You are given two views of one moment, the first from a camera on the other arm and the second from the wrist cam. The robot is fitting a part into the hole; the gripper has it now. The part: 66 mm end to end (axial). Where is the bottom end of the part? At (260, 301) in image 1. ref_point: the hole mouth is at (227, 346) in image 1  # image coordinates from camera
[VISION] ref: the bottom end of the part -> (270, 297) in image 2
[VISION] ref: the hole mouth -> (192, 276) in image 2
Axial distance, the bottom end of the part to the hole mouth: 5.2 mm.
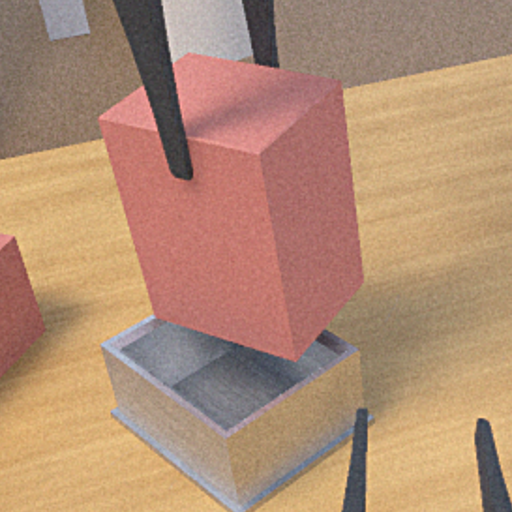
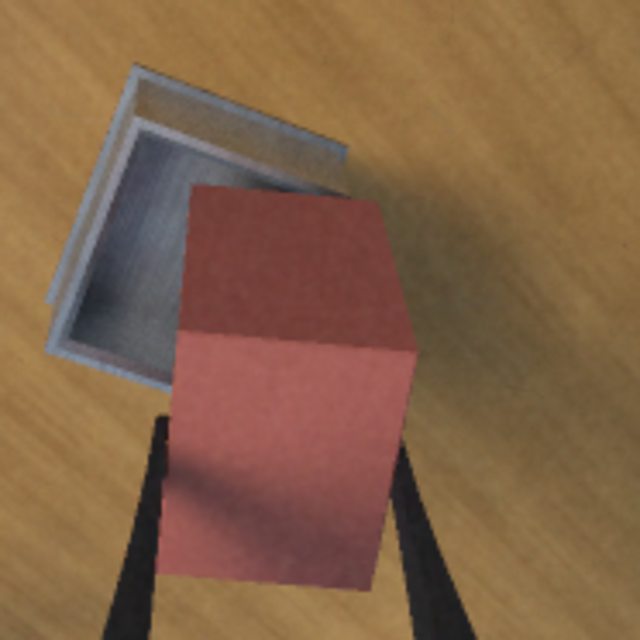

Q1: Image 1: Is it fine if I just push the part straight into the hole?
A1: No. Twist the part 16° clockwise, as seen from its back end. Shift the part 12 mm left and 12 mm toward the camera. Then push it straight in.
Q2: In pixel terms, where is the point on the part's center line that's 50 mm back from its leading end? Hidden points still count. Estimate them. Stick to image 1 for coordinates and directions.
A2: (231, 152)
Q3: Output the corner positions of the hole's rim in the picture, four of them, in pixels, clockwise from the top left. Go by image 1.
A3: (119, 343), (227, 281), (339, 350), (228, 423)
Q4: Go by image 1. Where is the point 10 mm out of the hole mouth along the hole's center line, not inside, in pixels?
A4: (222, 319)
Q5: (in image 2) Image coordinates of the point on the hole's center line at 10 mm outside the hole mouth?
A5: (193, 297)
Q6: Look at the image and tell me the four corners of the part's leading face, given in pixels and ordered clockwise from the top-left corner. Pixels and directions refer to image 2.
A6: (193, 184), (374, 202), (340, 400), (174, 385)
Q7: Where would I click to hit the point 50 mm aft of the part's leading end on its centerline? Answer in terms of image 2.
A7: (277, 420)
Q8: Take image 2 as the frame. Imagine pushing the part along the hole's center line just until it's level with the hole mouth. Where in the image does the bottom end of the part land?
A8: (269, 287)
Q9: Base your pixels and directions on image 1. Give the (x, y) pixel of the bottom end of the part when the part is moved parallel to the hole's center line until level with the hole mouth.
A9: (262, 315)
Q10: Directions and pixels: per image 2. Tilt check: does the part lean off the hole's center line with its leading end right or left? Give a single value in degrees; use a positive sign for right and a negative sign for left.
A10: 2
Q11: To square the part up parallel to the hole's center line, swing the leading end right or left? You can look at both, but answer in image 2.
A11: left
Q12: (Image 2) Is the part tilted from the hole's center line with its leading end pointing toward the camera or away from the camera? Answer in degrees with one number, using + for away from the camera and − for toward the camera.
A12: 1
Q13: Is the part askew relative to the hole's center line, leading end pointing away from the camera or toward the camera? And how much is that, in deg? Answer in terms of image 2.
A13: away, 1°
